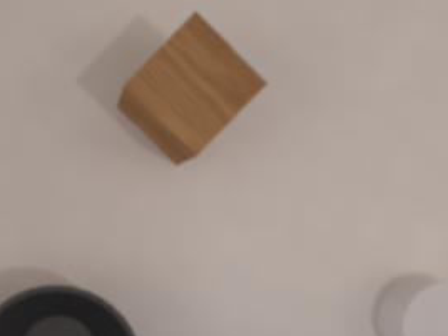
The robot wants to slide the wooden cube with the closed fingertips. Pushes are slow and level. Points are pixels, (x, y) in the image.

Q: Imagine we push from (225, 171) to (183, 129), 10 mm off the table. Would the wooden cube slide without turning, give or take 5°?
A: No.
